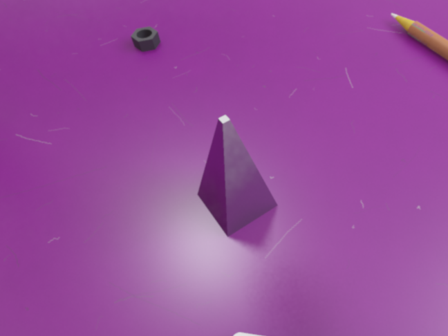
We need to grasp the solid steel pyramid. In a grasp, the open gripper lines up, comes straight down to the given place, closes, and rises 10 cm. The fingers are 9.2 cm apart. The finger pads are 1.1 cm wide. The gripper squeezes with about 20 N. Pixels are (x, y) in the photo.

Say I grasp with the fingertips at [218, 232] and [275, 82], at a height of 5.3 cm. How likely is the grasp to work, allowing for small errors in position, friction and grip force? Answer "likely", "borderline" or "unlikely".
unlikely
